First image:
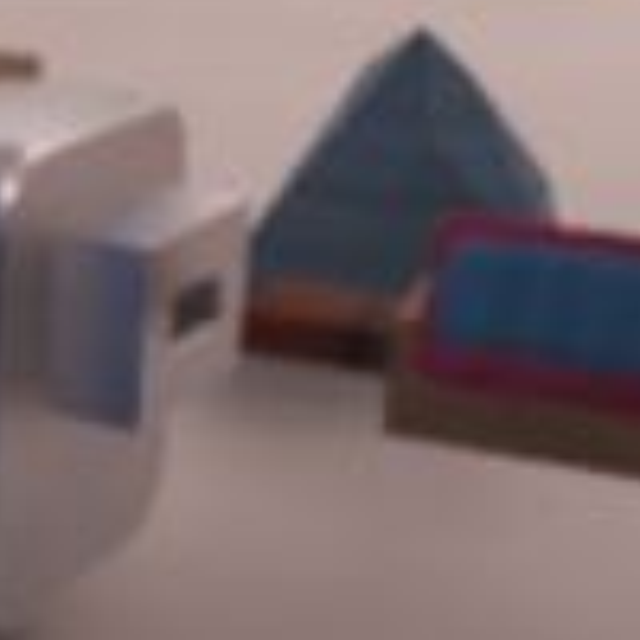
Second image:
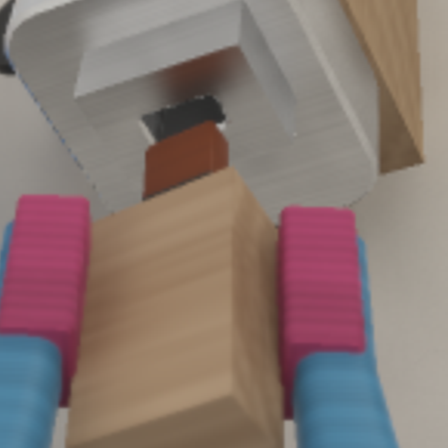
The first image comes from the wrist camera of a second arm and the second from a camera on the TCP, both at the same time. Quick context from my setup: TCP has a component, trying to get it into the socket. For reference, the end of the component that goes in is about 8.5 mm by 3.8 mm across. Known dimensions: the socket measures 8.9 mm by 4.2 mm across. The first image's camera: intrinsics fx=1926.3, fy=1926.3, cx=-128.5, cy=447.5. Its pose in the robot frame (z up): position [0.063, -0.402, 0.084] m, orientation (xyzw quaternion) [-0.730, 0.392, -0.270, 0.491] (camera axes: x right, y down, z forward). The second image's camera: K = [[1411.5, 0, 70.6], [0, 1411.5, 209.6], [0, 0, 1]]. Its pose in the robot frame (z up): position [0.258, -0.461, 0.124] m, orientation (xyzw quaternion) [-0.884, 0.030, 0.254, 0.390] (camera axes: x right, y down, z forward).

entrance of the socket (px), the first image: (196, 311)
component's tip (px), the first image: (255, 314)
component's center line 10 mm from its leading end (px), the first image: (377, 333)
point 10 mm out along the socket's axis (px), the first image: (312, 333)
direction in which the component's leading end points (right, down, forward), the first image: [-0.87, -0.18, 0.45]
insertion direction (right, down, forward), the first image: [-0.84, -0.21, 0.50]
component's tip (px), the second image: (186, 144)
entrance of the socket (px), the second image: (183, 121)
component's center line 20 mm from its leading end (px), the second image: (181, 275)
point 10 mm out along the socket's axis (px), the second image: (175, 182)
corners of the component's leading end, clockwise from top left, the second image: (146, 147), (211, 119), (227, 142), (162, 169)
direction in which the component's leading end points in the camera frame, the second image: [0.09, -0.67, 0.74]
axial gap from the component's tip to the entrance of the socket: 4.7 mm
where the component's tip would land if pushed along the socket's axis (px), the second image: (190, 116)
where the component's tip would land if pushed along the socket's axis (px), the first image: (202, 304)

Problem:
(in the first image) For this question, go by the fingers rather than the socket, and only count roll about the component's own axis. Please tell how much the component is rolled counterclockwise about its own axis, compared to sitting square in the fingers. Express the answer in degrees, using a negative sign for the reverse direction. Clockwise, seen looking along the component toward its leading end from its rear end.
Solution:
31

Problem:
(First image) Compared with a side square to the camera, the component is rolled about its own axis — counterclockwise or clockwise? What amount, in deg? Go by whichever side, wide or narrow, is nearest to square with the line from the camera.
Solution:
Unclear from this view: probably between 14° counterclockwise and 43° counterclockwise. A closer look or another angle would help.
